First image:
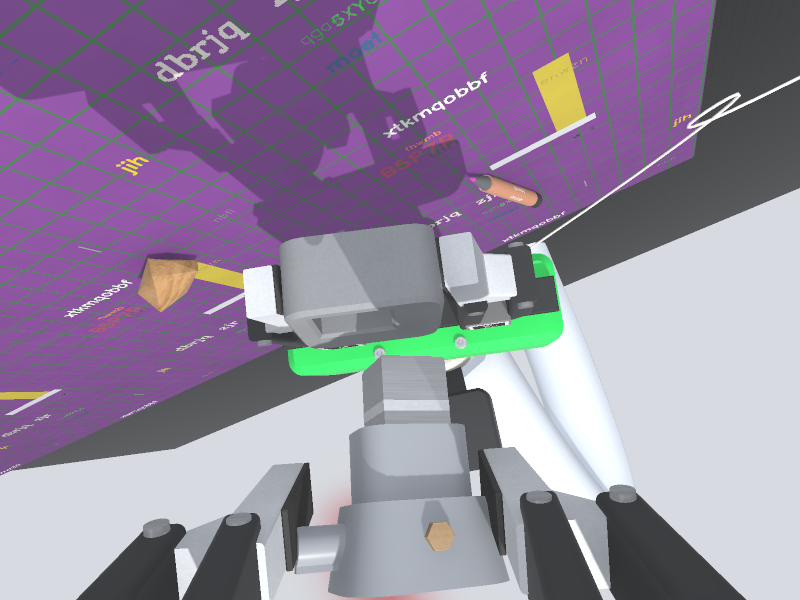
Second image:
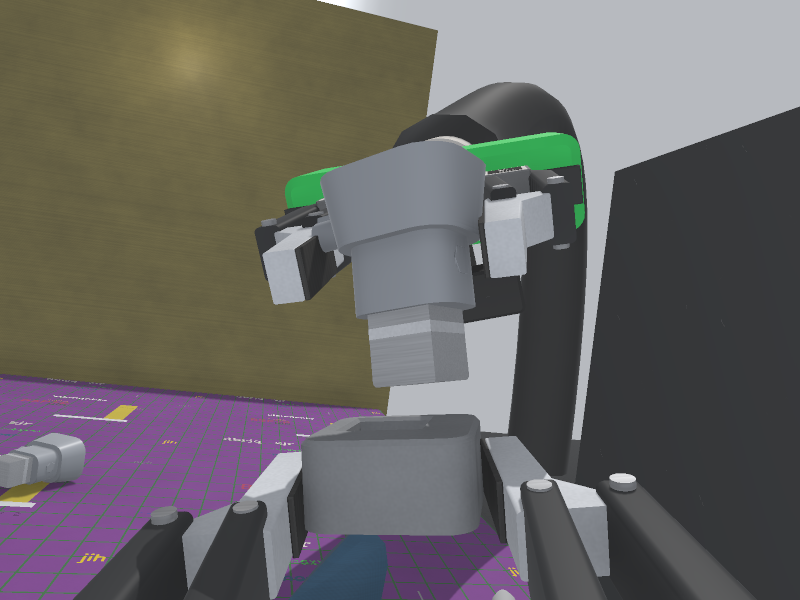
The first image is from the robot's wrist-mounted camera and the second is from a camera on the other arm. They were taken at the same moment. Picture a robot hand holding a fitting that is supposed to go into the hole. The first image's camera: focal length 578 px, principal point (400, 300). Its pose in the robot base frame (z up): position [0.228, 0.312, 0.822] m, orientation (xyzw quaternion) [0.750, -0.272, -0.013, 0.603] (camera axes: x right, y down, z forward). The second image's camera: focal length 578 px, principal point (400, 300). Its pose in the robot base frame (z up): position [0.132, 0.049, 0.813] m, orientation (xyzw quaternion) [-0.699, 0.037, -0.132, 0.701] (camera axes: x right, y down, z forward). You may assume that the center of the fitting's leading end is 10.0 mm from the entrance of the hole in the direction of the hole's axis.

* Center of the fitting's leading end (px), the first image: (401, 364)
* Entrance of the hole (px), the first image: (354, 324)
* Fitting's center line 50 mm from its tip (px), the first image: (417, 581)
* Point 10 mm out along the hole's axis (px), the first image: (358, 364)
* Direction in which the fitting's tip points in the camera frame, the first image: [-0.07, -0.93, 0.36]
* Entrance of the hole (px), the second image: (387, 423)
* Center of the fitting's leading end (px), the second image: (422, 383)
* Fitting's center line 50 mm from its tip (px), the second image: (403, 178)
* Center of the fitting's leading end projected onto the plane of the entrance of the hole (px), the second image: (424, 426)
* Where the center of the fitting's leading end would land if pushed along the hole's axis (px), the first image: (397, 326)

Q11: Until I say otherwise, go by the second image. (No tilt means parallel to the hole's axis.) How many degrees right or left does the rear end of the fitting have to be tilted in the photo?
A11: 2° right.

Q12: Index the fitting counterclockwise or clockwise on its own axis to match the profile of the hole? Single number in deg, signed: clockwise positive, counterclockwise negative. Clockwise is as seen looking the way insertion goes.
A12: -22

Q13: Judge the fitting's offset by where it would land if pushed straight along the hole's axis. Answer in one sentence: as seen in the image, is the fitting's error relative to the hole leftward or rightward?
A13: Its error is rightward.

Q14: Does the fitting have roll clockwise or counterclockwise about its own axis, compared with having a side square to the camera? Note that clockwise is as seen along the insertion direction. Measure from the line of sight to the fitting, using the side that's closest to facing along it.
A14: Clockwise

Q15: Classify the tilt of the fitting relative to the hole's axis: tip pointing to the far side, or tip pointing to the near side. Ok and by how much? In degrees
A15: Near side, 5°

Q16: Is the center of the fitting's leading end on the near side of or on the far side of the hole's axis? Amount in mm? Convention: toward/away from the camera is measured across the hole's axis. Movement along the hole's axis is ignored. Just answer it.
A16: Near side, 9 mm

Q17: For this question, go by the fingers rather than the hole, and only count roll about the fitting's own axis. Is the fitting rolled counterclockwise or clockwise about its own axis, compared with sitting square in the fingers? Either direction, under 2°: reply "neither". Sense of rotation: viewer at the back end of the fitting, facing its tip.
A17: Clockwise
